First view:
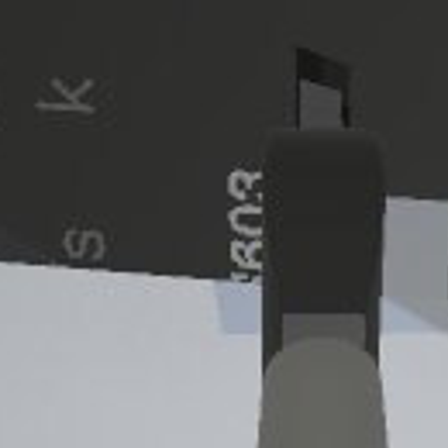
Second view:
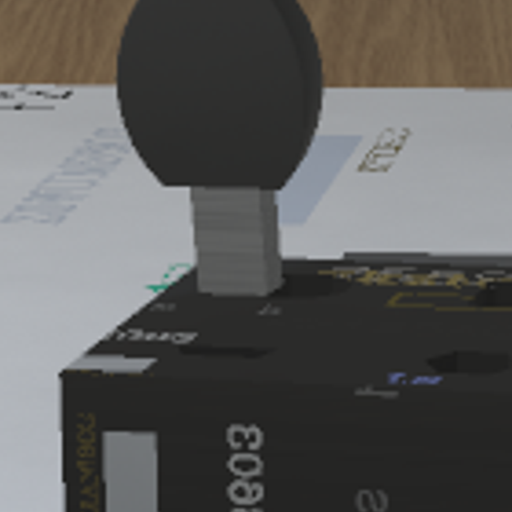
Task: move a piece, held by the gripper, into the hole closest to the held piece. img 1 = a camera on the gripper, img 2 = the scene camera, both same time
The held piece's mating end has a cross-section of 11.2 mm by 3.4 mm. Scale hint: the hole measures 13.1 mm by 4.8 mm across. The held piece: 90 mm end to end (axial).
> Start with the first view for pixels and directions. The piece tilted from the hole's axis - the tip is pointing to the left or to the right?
left
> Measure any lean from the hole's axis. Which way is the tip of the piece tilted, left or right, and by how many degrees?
Left, 9 degrees
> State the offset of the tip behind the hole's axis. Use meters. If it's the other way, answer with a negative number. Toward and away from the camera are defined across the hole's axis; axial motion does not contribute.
-0.0024
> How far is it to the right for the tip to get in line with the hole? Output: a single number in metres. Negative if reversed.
-0.0003
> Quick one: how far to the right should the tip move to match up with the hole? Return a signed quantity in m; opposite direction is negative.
-0.0003
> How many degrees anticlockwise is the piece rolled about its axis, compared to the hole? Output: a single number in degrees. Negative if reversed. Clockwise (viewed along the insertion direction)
-1
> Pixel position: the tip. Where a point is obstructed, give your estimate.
(319,138)
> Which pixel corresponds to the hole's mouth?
(322,117)
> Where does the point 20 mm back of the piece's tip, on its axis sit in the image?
(320,258)
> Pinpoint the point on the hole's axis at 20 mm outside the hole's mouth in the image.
(283,226)
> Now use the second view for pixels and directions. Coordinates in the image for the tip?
(236,289)
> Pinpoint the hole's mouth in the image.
(223,351)
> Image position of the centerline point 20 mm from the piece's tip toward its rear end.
(224,139)
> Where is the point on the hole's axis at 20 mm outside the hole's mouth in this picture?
(219,196)
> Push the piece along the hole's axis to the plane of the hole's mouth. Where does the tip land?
(238,354)
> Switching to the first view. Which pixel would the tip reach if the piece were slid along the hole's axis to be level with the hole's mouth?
(334,95)
